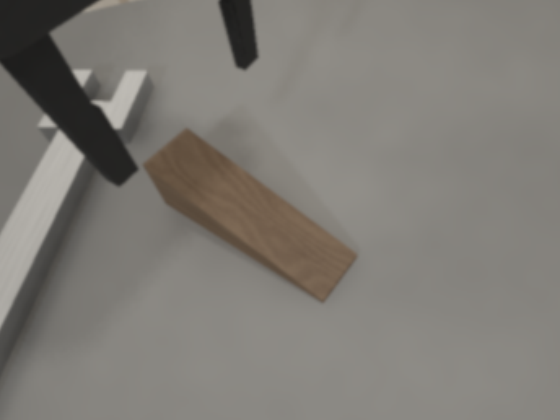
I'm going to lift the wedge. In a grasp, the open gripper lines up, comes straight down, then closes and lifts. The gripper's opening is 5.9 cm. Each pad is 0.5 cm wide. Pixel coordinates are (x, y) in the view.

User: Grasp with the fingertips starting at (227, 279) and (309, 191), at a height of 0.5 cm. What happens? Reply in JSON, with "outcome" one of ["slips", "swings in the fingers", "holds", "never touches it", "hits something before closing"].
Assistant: {"outcome": "holds"}
